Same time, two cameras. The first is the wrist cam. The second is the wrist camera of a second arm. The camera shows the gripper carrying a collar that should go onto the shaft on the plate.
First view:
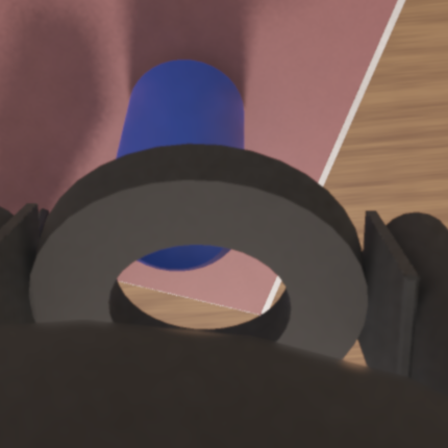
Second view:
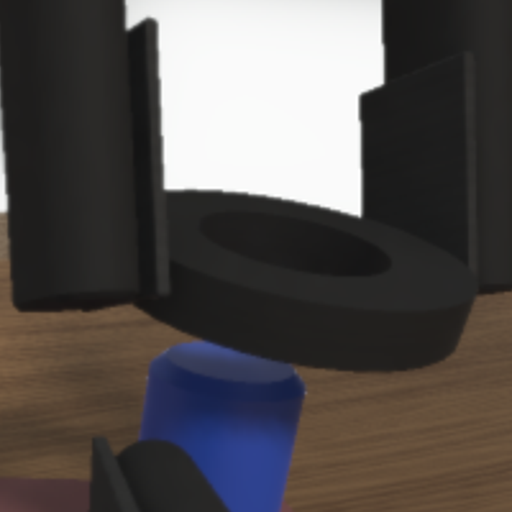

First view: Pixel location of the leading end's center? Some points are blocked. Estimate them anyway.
(202, 271)
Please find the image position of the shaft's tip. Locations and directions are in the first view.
(173, 224)
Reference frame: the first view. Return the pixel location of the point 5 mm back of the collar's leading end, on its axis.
(201, 296)
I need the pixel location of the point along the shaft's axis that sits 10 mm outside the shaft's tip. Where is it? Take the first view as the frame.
(169, 264)
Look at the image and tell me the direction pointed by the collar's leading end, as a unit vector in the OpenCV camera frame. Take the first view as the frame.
[-0.02, -0.69, 0.72]
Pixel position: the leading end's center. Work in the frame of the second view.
(278, 297)
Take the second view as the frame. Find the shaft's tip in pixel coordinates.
(229, 361)
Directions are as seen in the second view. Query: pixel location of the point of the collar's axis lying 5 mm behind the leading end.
(288, 262)
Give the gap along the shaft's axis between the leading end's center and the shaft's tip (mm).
9.3
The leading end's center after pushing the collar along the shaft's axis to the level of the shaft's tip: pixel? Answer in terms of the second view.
(265, 363)
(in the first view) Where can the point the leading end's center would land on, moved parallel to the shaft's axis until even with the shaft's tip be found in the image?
(205, 234)
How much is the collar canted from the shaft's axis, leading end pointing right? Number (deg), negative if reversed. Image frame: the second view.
-4
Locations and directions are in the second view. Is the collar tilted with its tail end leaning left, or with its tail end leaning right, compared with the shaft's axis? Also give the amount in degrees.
4 degrees right
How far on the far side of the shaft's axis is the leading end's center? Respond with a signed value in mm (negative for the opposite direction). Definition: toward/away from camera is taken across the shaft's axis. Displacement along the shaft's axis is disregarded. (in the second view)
1.6
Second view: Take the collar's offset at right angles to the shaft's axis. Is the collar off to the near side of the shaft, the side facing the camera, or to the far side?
far
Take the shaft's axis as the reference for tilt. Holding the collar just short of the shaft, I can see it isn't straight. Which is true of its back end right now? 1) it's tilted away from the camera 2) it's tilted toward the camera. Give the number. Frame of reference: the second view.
2
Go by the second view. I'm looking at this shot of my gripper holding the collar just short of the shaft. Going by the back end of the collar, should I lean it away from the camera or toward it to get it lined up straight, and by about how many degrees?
Away from the camera, 5°
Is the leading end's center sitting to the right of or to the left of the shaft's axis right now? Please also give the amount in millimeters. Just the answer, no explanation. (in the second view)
4.9 mm right
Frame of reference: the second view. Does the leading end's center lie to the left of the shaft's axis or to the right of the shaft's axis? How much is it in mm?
4.9 mm right
